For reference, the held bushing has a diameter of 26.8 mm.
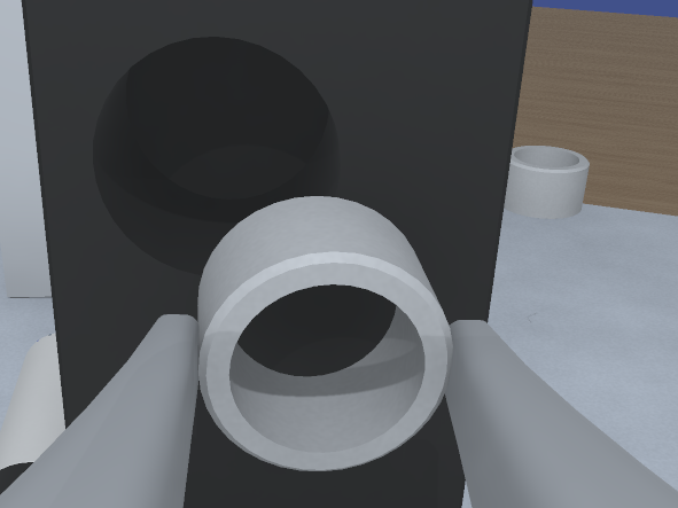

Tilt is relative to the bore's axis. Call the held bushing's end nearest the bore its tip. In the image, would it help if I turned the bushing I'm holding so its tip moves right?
Yes
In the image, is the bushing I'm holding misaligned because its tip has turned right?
No
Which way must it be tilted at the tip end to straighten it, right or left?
right
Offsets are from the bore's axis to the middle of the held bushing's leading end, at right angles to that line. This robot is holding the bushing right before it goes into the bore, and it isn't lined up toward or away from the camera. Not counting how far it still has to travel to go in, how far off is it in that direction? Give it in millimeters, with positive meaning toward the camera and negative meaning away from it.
-14.8 mm
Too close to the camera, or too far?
Too far.
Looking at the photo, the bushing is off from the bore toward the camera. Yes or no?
No
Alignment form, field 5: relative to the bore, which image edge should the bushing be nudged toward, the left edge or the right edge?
Left edge
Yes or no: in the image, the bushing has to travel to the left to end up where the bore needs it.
Yes
